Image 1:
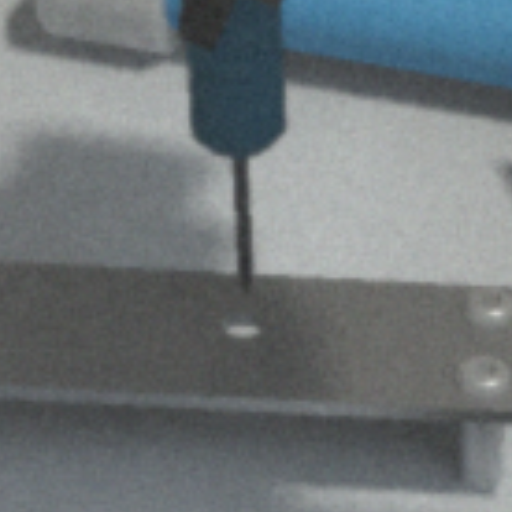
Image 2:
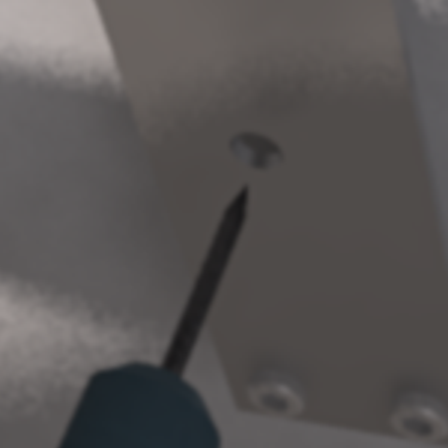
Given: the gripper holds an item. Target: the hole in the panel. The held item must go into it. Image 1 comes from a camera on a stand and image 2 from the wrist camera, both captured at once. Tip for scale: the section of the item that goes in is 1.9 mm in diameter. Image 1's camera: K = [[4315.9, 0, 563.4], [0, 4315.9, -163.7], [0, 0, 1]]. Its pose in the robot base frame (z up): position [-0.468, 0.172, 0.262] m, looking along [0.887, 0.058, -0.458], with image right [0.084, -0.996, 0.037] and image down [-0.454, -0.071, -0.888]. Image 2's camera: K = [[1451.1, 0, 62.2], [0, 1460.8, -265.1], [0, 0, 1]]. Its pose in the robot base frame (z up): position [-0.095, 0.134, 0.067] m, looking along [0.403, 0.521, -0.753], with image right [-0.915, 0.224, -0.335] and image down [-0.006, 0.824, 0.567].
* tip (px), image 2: (246, 186)
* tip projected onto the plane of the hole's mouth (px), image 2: (258, 147)
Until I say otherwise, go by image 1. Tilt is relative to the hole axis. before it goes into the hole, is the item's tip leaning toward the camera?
yes
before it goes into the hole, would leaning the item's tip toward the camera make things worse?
yes
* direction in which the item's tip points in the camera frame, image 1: [0.02, 0.94, 0.35]
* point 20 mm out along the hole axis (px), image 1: (243, 174)
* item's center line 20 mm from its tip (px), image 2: (156, 407)
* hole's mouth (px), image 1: (243, 324)
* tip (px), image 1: (247, 295)
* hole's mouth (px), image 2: (256, 151)
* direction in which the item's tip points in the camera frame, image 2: [0.42, -0.62, 0.66]
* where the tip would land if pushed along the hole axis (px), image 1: (247, 325)
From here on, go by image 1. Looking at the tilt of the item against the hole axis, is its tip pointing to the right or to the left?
right
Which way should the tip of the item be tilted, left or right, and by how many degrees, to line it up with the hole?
Left, 3 degrees
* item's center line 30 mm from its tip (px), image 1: (234, 51)
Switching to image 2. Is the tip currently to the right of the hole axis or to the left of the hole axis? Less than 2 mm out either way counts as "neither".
neither
